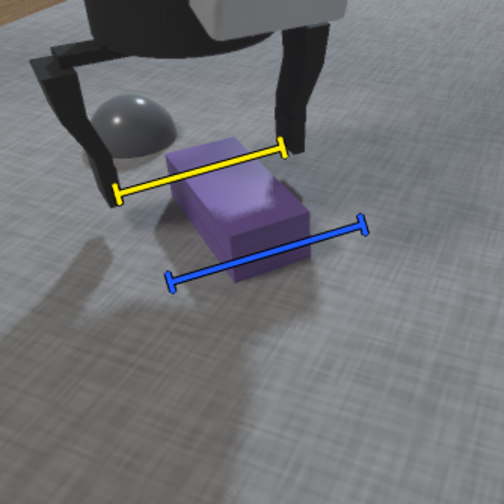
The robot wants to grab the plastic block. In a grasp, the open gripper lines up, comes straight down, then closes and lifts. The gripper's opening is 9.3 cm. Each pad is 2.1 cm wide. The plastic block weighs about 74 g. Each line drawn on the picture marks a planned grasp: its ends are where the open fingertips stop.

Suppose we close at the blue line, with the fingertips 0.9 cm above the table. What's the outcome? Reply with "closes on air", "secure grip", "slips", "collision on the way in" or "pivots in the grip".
secure grip
